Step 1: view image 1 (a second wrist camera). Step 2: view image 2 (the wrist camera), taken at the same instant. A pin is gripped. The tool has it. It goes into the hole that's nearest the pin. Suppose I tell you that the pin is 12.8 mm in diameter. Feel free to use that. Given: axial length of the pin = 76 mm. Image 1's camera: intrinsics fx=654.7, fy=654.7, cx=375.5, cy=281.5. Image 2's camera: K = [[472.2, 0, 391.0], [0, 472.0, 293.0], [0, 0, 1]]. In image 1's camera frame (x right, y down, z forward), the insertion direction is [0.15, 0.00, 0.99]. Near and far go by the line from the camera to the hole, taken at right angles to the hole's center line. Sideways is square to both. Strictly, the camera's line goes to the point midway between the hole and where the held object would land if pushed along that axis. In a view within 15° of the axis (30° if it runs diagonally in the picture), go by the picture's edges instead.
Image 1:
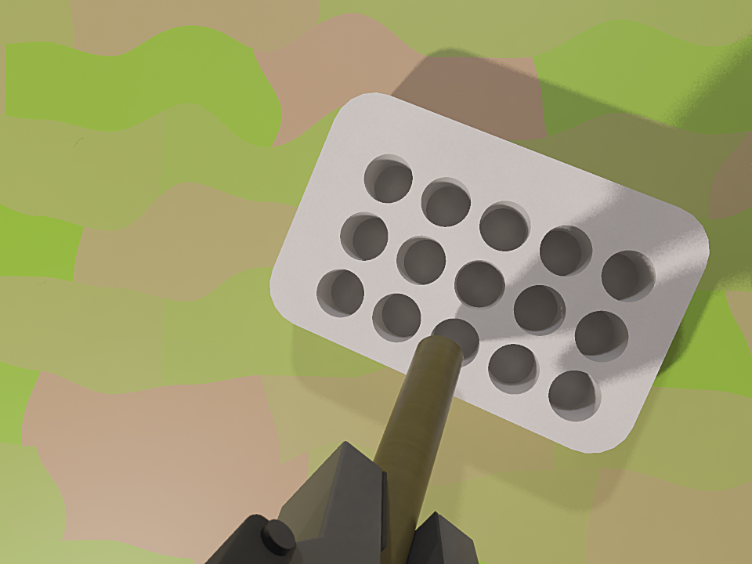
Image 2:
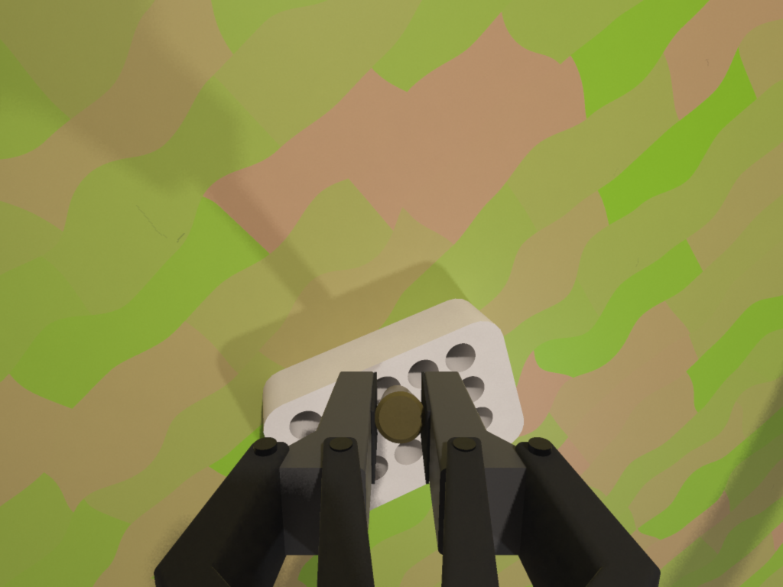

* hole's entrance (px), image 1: (454, 343)
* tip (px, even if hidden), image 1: (440, 352)
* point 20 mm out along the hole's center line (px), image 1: (451, 350)
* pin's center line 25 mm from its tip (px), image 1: (418, 416)
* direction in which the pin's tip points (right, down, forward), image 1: [0.28, -0.53, 0.80]
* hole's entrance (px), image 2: (385, 390)
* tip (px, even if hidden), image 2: (397, 401)
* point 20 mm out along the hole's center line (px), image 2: (397, 417)
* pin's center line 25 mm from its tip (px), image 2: (398, 404)
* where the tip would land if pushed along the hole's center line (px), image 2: (388, 384)
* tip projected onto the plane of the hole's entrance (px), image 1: (443, 347)

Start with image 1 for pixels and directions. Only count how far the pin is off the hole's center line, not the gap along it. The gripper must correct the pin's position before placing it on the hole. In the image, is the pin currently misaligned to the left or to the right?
To the left

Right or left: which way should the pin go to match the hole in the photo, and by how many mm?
Right, 3.2 mm

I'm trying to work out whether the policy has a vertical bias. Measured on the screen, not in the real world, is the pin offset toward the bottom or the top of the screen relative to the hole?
Bottom

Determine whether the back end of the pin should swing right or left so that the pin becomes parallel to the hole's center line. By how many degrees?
right, 9°

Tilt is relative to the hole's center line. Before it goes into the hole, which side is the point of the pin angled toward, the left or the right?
It's angled toward the right.

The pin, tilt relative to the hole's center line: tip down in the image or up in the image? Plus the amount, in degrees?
up, 32°

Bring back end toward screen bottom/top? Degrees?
Toward screen top, 32°
